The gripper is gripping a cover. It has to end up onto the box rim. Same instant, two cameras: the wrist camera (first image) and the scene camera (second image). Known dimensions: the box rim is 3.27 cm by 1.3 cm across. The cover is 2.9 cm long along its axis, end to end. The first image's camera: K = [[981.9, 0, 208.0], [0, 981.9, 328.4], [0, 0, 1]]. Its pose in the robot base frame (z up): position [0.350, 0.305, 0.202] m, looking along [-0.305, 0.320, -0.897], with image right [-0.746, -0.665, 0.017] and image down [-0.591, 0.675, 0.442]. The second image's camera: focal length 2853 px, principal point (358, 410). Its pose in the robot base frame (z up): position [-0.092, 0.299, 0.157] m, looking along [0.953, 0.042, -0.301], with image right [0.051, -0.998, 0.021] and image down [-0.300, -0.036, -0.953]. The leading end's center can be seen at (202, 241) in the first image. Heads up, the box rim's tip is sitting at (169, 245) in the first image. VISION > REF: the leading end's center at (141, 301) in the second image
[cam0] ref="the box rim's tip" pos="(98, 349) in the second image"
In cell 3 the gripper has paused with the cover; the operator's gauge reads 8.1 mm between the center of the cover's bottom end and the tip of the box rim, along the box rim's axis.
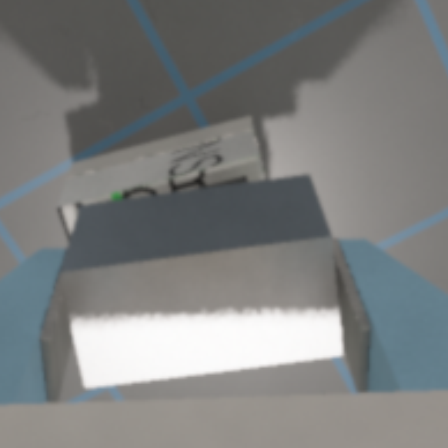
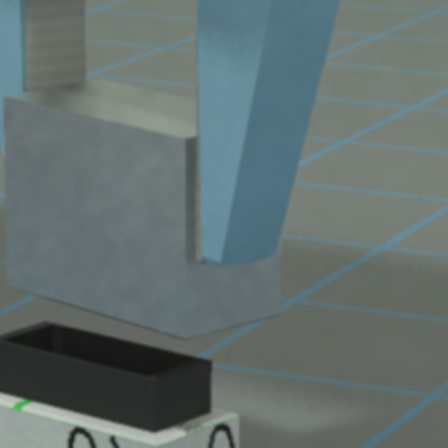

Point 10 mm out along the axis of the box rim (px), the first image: (168, 266)
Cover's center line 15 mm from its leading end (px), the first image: (203, 276)
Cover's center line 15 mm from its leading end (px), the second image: (141, 201)
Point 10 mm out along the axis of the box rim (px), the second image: (98, 284)
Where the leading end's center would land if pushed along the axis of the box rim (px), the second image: (141, 354)
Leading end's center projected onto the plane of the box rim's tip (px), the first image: (201, 224)
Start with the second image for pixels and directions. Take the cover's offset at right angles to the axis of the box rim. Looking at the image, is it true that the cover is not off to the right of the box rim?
No
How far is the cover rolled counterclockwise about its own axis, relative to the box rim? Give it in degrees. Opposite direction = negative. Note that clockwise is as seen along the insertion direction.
-7
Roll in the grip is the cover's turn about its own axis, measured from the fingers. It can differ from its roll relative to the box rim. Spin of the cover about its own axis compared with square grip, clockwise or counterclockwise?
Counterclockwise
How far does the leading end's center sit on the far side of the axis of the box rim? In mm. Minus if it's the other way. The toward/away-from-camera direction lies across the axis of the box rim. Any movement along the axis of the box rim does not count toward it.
-2.6
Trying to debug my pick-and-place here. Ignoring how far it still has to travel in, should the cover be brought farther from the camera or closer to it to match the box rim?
Farther
